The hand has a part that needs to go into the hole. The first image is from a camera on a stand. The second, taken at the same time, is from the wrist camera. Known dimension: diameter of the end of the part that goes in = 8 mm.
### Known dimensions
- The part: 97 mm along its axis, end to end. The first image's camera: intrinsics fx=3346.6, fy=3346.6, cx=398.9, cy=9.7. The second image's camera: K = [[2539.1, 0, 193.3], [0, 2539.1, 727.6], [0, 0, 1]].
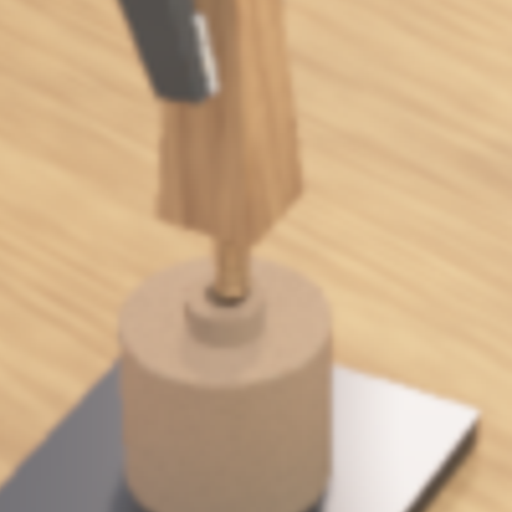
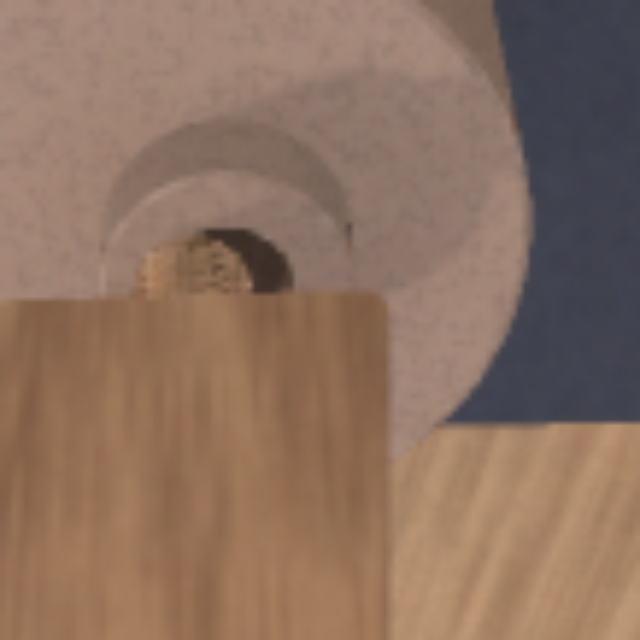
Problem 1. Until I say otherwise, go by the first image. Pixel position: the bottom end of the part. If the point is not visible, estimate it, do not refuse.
[233, 287]

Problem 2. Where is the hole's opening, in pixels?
[225, 293]

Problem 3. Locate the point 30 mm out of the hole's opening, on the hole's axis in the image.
[222, 175]

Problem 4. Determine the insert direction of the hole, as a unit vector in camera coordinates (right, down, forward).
[0.00, 0.85, 0.53]

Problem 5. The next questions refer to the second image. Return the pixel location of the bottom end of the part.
[192, 287]

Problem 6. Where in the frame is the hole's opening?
[226, 291]

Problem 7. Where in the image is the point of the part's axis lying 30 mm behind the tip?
[192, 553]

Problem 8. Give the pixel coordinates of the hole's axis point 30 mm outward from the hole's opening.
[228, 556]

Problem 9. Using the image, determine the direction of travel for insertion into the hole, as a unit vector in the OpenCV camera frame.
[0.01, -0.64, 0.77]

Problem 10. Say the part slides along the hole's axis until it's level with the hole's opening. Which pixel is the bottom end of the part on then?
[192, 283]

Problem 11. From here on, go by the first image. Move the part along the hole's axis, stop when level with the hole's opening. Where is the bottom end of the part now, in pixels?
[233, 288]

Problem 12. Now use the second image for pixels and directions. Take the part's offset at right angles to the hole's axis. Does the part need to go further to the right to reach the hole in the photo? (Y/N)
Y

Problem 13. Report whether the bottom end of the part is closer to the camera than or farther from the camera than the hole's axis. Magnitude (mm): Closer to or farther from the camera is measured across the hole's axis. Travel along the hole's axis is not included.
Closer, 0.5 mm

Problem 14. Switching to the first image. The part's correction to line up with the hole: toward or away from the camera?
Toward
